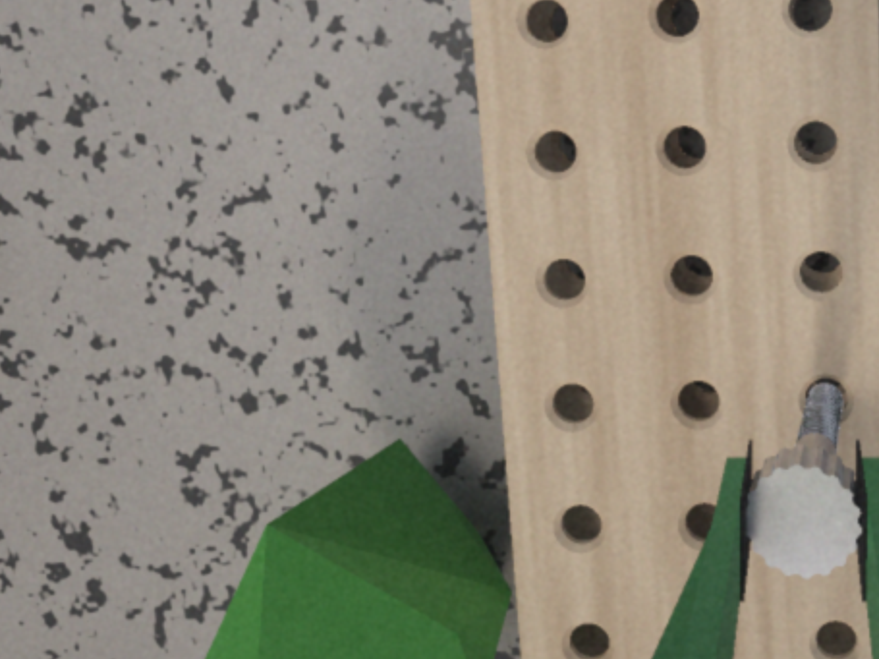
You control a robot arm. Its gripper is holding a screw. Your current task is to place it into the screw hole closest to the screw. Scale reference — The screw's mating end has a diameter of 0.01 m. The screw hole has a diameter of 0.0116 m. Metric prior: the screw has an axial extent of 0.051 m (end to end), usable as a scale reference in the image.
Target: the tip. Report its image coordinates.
(825,400)
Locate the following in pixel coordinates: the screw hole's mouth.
(826,400)
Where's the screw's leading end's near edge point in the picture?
(826,382)
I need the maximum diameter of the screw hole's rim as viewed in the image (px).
43
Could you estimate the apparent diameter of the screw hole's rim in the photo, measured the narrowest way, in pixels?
41
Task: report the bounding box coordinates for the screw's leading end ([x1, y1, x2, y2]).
[807, 382, 843, 417]
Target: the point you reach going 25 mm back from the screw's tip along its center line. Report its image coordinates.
(815,451)
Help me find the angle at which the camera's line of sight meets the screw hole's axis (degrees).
26.4
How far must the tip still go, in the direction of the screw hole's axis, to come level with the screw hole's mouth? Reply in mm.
2.8 mm
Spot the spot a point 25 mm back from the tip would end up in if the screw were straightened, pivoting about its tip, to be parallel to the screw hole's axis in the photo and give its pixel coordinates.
(822,450)
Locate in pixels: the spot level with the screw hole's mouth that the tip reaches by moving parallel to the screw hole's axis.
(825,395)
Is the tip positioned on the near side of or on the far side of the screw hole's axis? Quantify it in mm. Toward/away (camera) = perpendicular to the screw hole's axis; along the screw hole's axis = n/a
1.6 mm to the near side
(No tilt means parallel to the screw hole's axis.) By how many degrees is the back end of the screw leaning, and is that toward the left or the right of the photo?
3.6°, toward the left.
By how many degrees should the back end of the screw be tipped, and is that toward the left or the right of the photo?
3.6°, toward the right.
